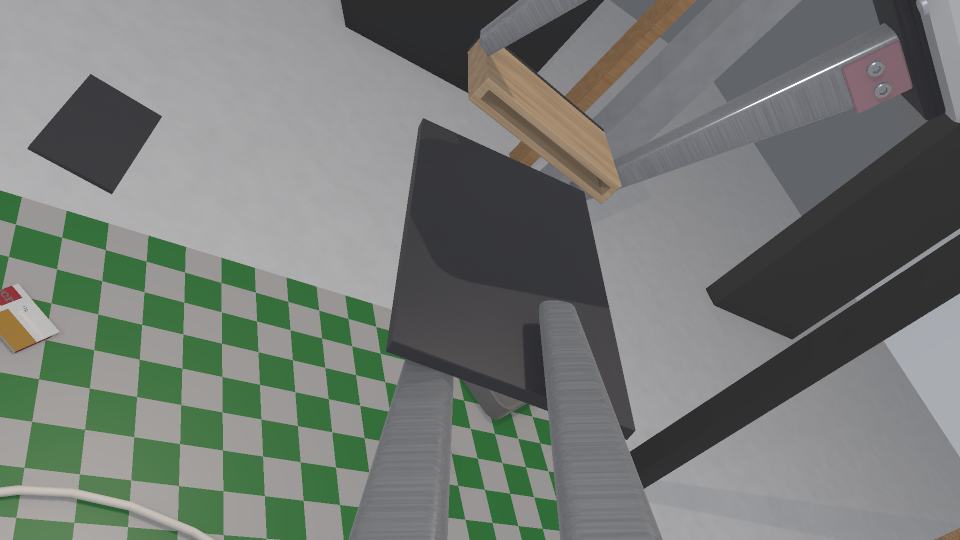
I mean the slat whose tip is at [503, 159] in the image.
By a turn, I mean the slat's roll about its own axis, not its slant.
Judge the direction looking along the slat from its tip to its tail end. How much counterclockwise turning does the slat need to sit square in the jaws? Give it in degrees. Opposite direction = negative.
-29
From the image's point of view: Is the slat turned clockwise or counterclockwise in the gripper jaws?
clockwise
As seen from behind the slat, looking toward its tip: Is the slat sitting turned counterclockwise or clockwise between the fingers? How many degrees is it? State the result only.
clockwise, 29 deg
